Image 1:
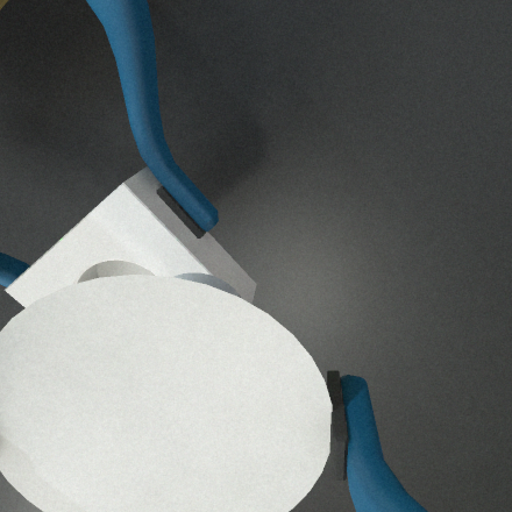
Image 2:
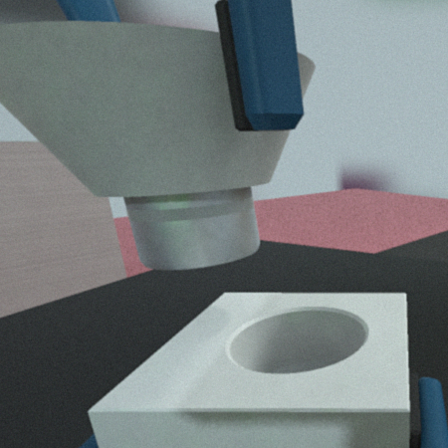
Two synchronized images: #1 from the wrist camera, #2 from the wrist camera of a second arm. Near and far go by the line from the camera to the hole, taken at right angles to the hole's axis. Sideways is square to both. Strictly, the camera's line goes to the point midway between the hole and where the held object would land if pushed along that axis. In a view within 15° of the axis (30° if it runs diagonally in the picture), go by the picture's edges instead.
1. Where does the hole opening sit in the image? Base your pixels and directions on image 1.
[123, 306]
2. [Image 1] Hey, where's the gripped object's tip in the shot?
[198, 315]
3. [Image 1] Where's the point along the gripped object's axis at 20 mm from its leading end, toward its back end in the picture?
[178, 374]
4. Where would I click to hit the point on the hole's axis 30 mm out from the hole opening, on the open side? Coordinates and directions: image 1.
[62, 387]
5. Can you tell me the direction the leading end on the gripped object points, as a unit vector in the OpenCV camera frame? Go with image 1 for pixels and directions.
[-0.03, -0.39, 0.92]
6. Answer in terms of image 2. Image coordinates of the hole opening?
[300, 334]
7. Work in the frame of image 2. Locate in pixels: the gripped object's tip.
[204, 254]
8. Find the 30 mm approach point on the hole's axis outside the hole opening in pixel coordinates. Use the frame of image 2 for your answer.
[285, 169]
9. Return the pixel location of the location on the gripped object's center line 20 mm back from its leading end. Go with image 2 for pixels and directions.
[182, 150]
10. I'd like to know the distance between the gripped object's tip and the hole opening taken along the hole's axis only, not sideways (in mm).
12.6
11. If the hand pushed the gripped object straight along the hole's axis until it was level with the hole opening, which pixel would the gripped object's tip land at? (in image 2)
[213, 312]
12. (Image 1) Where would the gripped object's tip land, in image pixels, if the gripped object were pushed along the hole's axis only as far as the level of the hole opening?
[210, 288]
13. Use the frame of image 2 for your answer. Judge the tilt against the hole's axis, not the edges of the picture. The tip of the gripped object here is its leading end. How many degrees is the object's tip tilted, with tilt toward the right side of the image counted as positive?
2°
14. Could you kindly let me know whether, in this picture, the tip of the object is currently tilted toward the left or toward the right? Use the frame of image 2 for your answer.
The tip is tilted toward the right.
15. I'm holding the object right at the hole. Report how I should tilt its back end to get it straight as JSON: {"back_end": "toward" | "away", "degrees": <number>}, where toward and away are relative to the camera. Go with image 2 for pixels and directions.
{"back_end": "toward", "degrees": 2}
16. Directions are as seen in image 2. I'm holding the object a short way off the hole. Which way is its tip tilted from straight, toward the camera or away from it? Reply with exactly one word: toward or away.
toward
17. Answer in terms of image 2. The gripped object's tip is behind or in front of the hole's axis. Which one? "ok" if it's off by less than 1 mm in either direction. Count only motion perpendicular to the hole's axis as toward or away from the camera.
behind
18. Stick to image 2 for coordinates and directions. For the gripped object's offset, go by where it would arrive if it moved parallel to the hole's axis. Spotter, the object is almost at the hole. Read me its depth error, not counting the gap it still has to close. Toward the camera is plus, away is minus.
-16.8 mm
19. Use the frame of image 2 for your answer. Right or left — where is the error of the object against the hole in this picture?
Left
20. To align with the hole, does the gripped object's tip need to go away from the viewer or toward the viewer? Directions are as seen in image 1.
away
